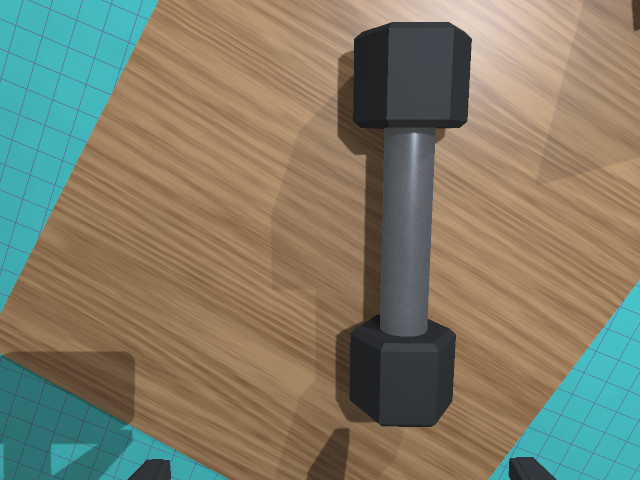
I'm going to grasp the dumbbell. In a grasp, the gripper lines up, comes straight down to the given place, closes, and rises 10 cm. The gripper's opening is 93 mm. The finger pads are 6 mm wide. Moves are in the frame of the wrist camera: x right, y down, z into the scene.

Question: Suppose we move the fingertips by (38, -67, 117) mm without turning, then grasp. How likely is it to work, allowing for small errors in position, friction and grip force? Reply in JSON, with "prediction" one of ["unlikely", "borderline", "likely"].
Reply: {"prediction": "likely"}

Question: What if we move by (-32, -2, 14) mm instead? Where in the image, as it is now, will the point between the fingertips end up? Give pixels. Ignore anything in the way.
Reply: (231, 438)

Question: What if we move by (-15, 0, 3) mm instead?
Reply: (283, 463)

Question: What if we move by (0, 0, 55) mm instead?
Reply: (333, 404)

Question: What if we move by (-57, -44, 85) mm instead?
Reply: (201, 283)
